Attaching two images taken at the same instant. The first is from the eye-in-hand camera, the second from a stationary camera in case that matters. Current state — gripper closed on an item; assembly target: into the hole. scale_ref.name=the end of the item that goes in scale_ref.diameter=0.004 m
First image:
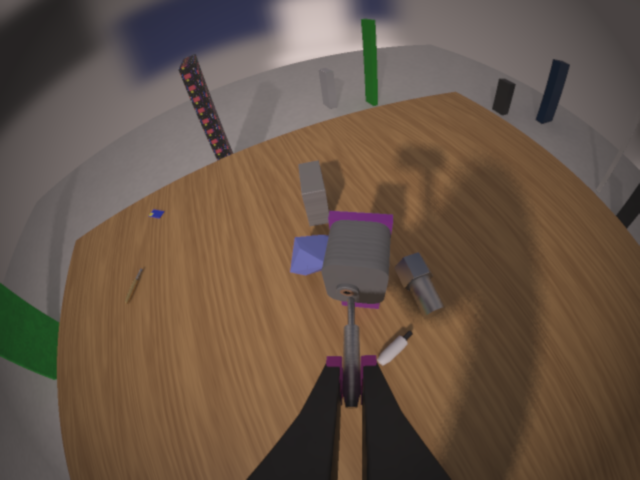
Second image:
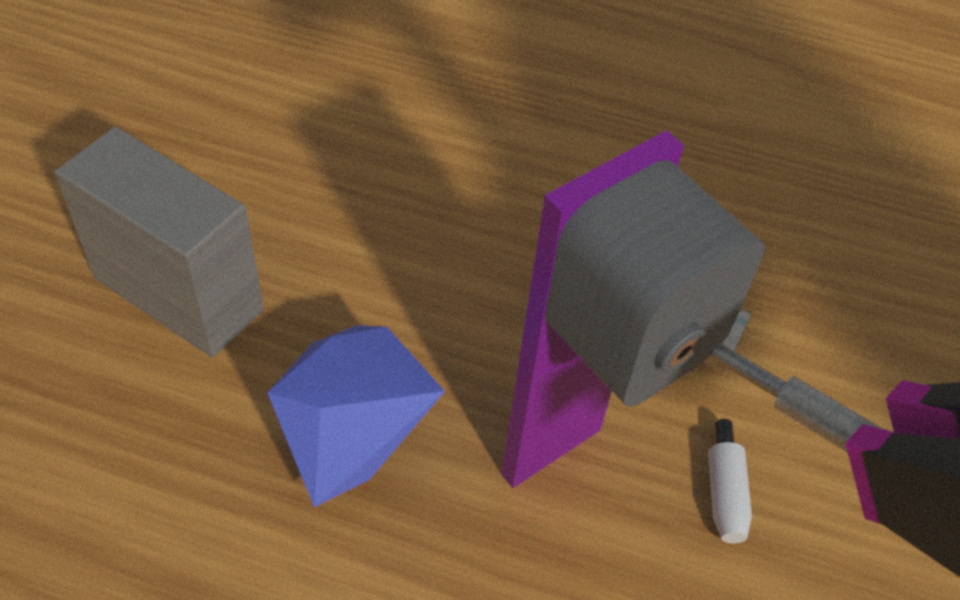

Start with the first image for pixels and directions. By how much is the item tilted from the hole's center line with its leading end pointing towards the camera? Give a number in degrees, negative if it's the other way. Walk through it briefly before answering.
If it were straight, the item would be seen about 67° from end-on
It's seen about 57° from end-on
Its back end leans 67 - 57 = 10° closer to the camera, so its leading end points farther from the camera
So: -10

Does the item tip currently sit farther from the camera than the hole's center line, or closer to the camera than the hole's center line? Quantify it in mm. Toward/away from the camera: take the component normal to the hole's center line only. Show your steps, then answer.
The first image: leading end at (350, 298), hole at (347, 292)
The second image: leading end at (714, 349), hole at (684, 352)
Let g be the gap along the axis, d the offset away from the first image's camera, and s the offset to the right in the first image
s ≈ 2.6 mm
In the first image it looks 2.7 mm out along the axis: 0.91 g + 0.41 d = 2.7
In the second image it looks 5.1 mm across the axis (right is positive): -0.62 d + 0.79 s = 5.1
Solving: g = 5.2 mm, d = -4.9 mm
So: 4.9 mm closer

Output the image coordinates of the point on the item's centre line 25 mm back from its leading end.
(351, 340)

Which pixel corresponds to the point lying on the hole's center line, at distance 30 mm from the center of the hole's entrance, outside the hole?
(338, 343)

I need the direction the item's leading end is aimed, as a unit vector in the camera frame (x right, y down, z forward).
[0.05, -0.69, 0.72]

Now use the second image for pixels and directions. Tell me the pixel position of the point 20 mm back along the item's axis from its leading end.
(793, 397)

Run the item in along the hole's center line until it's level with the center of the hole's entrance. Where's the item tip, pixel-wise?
(698, 334)

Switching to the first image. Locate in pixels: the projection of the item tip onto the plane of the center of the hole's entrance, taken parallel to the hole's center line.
(352, 289)
